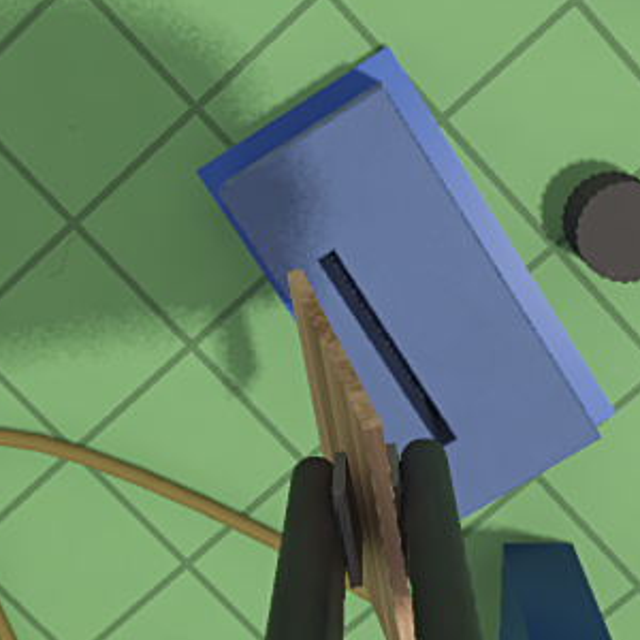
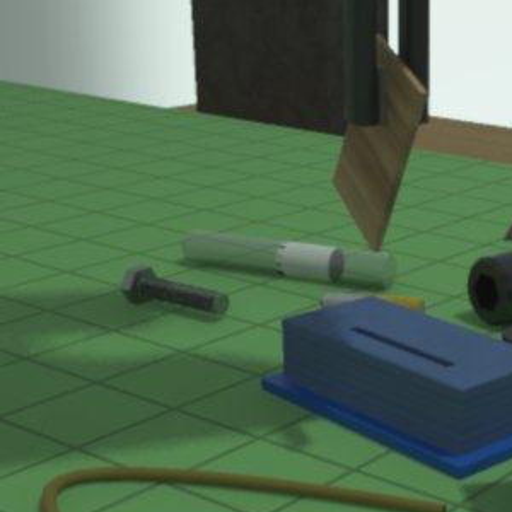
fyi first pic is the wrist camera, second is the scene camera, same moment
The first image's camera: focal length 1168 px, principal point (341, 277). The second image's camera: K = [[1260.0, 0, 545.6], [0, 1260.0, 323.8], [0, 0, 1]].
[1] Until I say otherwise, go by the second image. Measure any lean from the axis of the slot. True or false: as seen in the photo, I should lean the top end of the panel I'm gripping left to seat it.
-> True
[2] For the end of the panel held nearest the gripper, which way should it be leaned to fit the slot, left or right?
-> left
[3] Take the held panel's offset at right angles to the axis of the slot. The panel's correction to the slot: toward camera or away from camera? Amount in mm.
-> Toward camera, 2.9 mm.
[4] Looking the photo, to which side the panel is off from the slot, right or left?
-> Left
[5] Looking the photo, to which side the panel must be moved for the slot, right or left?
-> Right
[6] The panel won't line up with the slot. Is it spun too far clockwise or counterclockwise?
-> It's spun 22° too far clockwise.
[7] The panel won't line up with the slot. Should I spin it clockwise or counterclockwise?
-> Spin it 22° counterclockwise.
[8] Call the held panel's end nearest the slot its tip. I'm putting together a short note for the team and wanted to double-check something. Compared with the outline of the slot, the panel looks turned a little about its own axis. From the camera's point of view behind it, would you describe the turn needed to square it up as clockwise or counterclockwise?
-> Counterclockwise
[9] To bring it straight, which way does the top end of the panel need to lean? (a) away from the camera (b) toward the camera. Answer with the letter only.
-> a
